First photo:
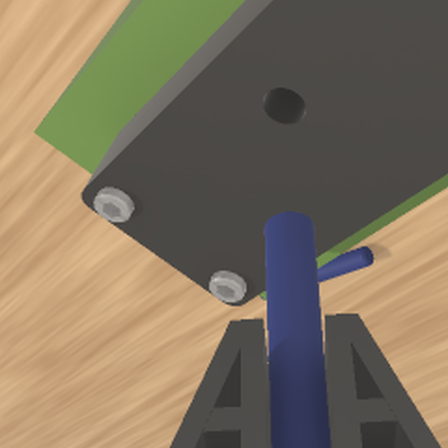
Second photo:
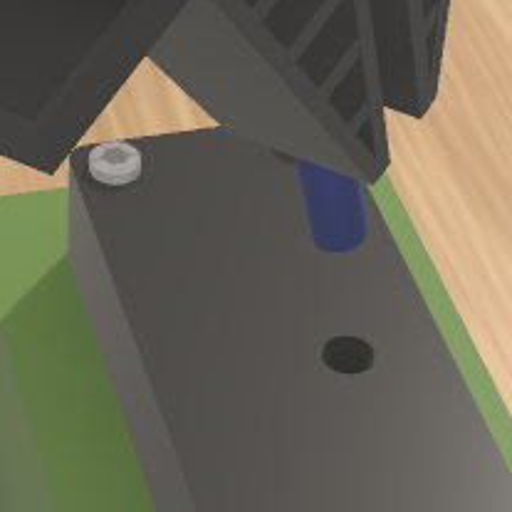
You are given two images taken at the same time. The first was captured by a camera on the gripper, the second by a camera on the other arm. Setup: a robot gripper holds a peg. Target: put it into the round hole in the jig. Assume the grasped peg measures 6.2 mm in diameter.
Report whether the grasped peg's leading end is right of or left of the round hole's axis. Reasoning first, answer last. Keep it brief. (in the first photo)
Tip at (289, 223), round hole at (284, 106)
Gap along the axis ≈ 23.7 mm
Pushed straight in, it lands at (327, 111)
Its miss has a component of 41.8 px right
Scale that way ≈ 6.82 px/mm
Offset = 41.8 / 6.82 = 6.1 mm
Final answer: right
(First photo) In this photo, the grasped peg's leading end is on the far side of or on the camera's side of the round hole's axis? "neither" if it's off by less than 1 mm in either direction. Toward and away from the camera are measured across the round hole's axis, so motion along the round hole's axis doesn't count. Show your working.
The first photo: tip at (289, 223), round hole at (284, 106)
The second photo: tip at (340, 234), round hole at (348, 354)
Let g be the gap along the axis, d the offset away from the first photo's camera, and s the offset to the right in the first photo
s ≈ 6.1 mm
In the first photo it looks 13.4 mm out along the axis: 0.63 g + 0.77 d - 0.03 s = 13.4
In the second photo it looks -2.7 mm across the axis (right is positive): -0.74 d - 0.67 s = -2.7
Solving: g = 23.9 mm, d = -1.9 mm
Final answer: camera's side
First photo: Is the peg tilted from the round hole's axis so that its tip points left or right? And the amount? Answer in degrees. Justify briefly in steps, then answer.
Tip at (289, 223)
20 mm back along its center line: (296, 363)
If it were straight, that would be at (245, 350)
The difference has a component of 52.4 px right
At about 9.12 px/mm, that's 52.4 / 9.12 = 5.7 mm
Its tail end leans asin(5.7 / 20) = 17° that way, so its tip points left
Final answer: left, 17°
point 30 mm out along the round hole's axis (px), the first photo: (225, 251)
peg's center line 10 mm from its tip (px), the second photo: (328, 176)
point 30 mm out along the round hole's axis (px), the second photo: (375, 160)
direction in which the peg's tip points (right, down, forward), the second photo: [0.21, 0.53, 0.82]
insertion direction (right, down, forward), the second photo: [-0.03, 0.68, 0.73]
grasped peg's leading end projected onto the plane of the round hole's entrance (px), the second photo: (320, 385)
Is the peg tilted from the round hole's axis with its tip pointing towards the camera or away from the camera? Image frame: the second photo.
away
